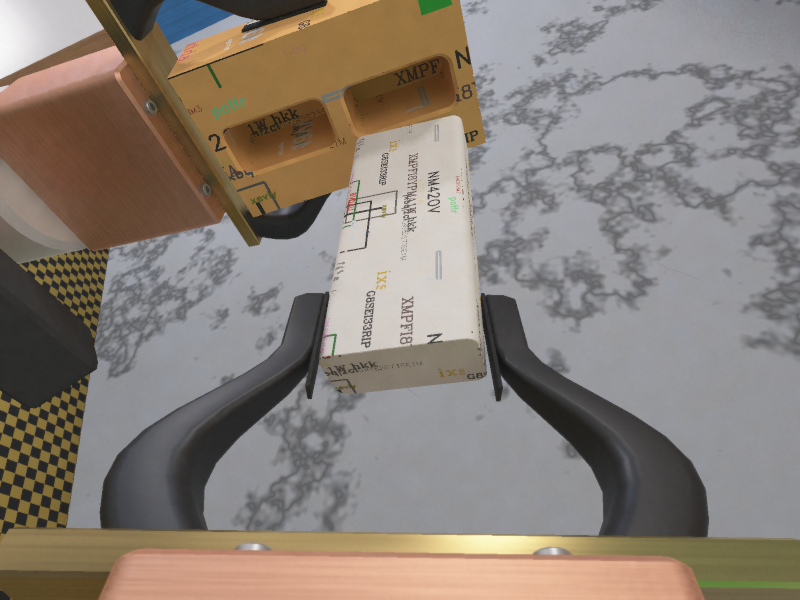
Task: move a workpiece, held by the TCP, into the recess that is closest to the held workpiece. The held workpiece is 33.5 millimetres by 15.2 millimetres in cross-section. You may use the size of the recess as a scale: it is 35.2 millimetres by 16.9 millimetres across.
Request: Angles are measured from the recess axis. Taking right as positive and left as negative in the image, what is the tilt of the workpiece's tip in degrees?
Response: 9°

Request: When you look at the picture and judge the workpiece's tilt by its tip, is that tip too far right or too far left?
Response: The tip is too far right.

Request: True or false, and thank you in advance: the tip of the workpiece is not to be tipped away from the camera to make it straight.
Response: False

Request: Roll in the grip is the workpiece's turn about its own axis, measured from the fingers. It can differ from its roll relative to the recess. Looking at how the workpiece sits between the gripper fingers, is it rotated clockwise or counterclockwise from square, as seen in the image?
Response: Counterclockwise

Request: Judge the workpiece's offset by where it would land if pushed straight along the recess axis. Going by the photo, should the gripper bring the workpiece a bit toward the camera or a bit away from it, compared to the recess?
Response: A bit toward the camera, 9 mm.

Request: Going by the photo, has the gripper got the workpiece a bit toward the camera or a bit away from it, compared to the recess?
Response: A bit away from the camera, 9 mm.
